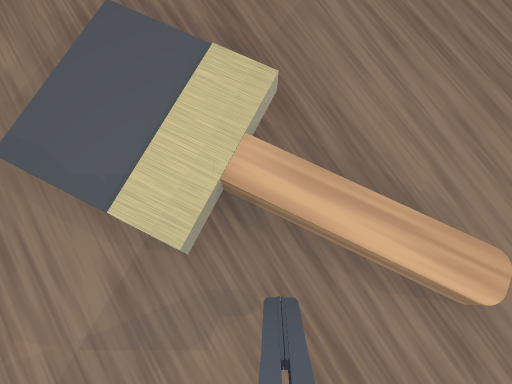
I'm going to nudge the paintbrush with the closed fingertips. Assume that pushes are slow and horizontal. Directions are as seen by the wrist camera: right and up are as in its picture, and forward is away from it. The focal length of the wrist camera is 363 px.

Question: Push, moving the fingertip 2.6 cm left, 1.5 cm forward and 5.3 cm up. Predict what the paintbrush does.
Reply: It slides along with almost no turn.

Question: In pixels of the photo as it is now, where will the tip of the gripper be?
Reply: [204, 137]

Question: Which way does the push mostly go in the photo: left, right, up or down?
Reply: up

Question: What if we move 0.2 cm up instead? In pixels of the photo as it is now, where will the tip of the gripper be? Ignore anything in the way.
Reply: [280, 294]
